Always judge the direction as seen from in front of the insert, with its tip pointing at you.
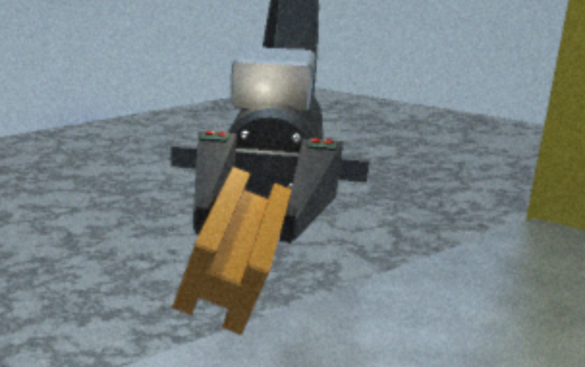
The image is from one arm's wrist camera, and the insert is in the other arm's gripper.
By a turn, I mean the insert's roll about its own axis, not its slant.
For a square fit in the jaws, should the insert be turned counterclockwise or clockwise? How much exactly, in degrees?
16.8 deg counterclockwise
